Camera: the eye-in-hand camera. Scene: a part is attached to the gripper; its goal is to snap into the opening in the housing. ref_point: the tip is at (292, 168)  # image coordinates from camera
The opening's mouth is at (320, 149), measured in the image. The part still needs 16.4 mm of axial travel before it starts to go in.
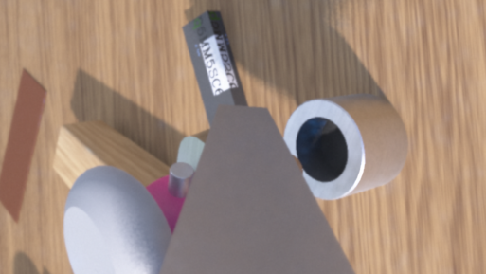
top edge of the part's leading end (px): (287, 153)
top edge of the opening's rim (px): (312, 117)
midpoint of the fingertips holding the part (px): (234, 188)
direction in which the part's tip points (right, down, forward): [0.78, -0.21, 0.59]
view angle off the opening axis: 38°
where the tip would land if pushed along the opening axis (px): (329, 159)
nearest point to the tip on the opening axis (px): (283, 157)
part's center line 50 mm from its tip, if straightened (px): (143, 203)
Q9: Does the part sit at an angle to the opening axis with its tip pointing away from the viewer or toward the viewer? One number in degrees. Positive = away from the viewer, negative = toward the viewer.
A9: -10
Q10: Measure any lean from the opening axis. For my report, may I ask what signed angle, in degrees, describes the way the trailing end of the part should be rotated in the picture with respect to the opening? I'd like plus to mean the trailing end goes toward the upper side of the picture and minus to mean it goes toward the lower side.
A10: +9°
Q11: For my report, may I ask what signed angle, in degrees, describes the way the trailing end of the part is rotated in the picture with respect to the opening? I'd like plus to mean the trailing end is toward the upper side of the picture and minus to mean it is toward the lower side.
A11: -9°
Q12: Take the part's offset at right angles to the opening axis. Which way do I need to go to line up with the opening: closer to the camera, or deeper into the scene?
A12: Deeper into the scene.
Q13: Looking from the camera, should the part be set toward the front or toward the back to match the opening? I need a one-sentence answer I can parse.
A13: It should be set toward the back.
